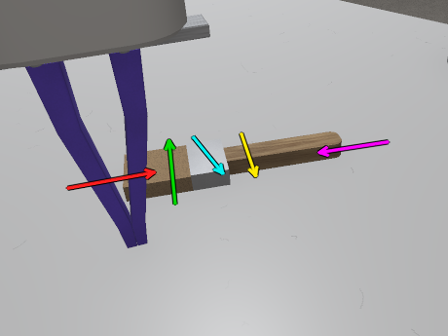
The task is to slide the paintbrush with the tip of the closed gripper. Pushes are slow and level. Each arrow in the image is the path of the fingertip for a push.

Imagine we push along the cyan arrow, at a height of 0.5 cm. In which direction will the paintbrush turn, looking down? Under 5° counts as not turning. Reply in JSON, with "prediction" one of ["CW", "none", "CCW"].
{"prediction": "CCW"}
